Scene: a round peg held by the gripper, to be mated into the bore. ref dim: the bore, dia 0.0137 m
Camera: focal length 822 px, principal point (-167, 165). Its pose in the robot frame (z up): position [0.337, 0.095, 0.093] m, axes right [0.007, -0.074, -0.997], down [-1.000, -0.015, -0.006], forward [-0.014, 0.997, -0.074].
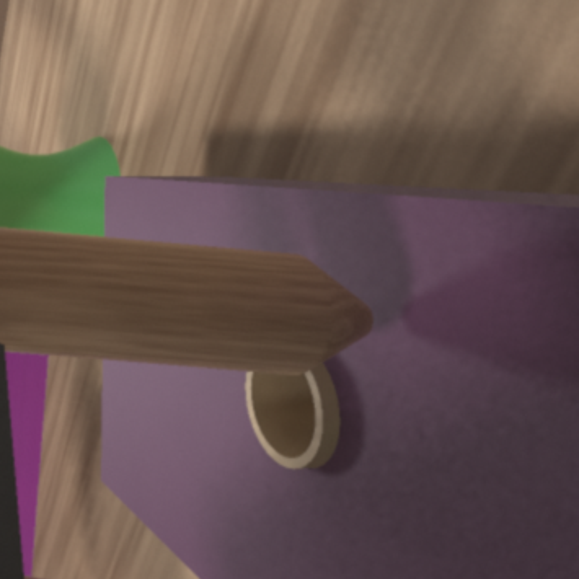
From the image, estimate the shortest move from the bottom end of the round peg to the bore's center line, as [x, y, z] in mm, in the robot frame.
[-13.8, 14.7, 0.0]
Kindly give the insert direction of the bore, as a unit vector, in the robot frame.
[0.00, 0.00, -1.00]
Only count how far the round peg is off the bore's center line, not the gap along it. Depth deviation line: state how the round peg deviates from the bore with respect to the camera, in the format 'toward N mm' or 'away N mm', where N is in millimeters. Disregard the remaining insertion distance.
toward 17.7 mm
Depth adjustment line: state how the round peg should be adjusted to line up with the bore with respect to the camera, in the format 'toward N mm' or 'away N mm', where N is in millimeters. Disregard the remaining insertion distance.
away 17.7 mm
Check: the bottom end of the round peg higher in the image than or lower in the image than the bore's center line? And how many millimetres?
Higher, 9.6 mm
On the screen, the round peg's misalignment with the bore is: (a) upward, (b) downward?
(a) upward
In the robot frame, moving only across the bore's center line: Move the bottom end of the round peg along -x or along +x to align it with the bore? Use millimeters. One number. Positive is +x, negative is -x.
-13.8
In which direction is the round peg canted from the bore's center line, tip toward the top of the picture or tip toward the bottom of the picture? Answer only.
Down
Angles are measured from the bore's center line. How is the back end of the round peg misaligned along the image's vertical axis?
Tilted up
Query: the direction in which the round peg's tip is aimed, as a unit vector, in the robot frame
[-0.09, -0.03, -1.00]
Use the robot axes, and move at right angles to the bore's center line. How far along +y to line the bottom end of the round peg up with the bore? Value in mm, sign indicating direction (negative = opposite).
14.7
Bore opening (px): (281, 402)
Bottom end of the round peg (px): (360, 319)
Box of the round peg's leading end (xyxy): [349, 301, 373, 337]
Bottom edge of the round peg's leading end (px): (362, 337)
